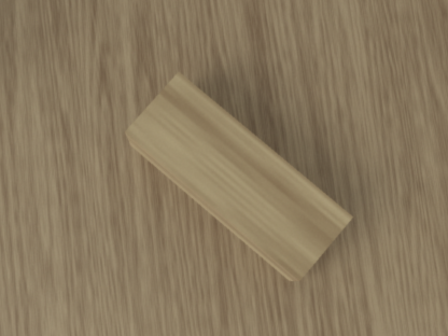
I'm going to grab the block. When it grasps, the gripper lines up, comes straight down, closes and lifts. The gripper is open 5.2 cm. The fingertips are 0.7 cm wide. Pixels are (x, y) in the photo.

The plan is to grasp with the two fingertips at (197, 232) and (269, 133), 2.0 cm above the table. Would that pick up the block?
Yes
